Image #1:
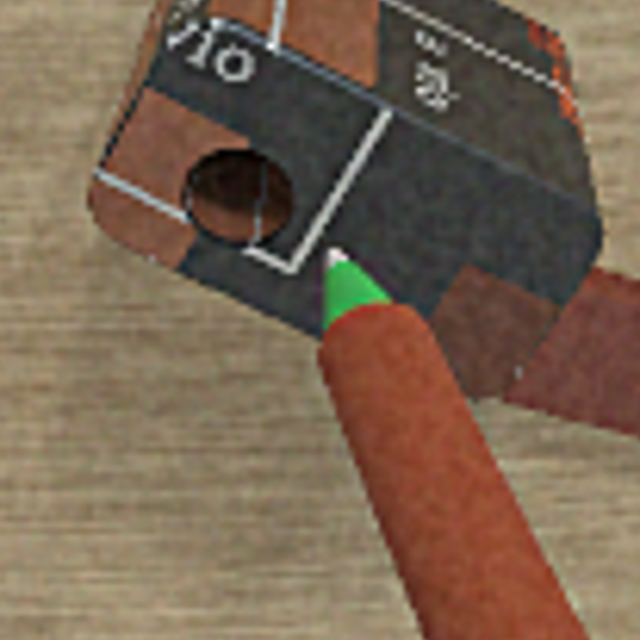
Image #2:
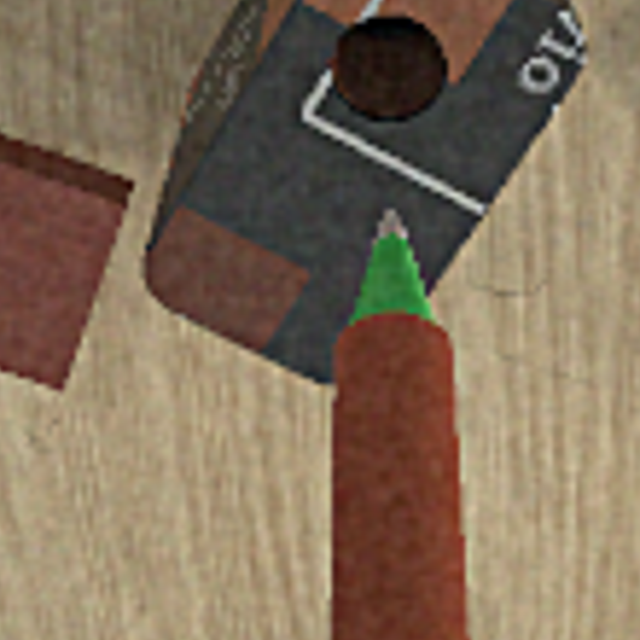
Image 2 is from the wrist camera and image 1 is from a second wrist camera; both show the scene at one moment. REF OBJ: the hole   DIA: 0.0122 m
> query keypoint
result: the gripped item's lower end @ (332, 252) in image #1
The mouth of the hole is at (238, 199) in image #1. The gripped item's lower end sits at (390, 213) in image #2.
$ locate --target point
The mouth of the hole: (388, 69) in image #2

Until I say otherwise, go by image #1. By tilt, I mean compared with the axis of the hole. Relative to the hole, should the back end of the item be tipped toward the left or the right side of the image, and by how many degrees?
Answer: Toward the left side, 13 degrees
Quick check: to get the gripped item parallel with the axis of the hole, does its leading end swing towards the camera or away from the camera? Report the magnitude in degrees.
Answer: 3° towards
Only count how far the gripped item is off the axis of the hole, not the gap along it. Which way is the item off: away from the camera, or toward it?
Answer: toward
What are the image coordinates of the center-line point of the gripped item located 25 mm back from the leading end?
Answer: (389, 384)
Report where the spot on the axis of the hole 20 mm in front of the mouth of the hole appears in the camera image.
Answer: (220, 295)
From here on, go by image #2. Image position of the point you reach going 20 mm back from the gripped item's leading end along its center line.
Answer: (393, 357)
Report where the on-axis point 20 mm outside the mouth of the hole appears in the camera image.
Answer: (388, 150)
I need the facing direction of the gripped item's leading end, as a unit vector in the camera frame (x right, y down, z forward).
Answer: [-0.02, -0.58, 0.82]
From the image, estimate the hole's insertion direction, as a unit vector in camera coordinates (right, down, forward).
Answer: [-0.01, -0.37, 0.93]
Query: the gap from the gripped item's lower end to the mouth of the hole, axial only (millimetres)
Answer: 12
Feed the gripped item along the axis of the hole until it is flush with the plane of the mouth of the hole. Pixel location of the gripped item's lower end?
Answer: (390, 162)
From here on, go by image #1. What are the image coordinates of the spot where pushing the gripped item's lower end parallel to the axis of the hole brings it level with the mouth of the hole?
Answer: (337, 196)
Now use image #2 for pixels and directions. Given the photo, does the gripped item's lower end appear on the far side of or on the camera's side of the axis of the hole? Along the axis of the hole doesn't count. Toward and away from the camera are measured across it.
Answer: Far side
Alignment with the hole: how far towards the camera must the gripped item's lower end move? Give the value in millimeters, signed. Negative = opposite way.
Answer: +11
